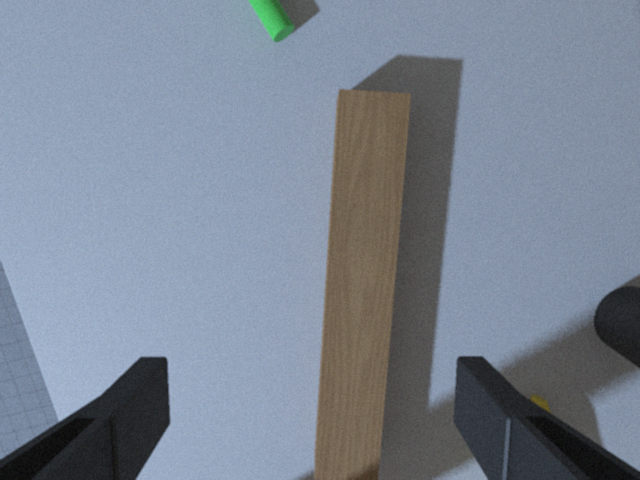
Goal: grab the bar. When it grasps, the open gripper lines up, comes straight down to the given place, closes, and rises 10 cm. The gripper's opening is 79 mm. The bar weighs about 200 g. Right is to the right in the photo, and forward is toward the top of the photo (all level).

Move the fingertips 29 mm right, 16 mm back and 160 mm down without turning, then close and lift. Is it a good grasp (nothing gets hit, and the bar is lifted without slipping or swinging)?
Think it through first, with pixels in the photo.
Open fingertips: (298, 294) and (413, 294)
Their height above the table: 16 mm
Way in: clear.
The fingers overlap it by 13 mm from their tips.
Width at the pads: 44 mm
Once gripped, the pads press on it head-on.
Weight: about 200 g
Center of mass: (357, 292), 1 mm horizontally from the middle of where it's gripped
The pads can hold that.
Answer: Yes.
